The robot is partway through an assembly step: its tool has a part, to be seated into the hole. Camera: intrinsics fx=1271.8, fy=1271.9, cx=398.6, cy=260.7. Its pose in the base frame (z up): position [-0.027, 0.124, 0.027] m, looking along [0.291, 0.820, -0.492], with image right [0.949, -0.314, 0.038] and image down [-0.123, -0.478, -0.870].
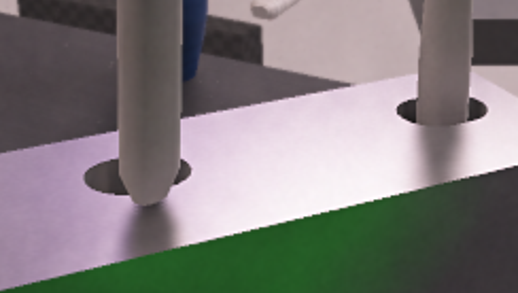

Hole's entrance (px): (138, 173)
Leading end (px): (149, 196)
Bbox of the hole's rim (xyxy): [83, 153, 191, 194]
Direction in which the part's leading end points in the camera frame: [-0.11, 0.83, 0.55]
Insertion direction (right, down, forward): [-0.04, 0.87, 0.49]
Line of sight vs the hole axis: 65 degrees
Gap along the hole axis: 1 mm
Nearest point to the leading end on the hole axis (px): (137, 168)
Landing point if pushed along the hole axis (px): (150, 202)
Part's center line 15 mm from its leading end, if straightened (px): (142, 86)
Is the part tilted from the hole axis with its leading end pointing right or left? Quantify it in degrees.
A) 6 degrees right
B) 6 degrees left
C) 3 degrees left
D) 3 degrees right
C
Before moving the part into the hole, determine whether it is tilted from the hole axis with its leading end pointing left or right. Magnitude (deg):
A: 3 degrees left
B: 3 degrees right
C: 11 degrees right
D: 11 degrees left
A
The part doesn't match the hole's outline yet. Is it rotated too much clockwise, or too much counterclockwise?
It's rotated too much counterclockwise.
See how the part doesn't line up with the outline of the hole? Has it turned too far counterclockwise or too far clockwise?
counterclockwise
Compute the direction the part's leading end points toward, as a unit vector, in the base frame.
[-0.05, 0.08, -1.00]
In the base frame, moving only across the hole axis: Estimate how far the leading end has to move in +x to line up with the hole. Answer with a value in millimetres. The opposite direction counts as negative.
0
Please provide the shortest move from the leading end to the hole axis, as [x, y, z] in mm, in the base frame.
[-0.3, 8.7, 0.0]
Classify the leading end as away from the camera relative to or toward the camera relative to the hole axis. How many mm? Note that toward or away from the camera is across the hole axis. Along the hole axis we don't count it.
9 mm toward
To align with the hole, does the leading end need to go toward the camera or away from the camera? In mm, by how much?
9 mm away
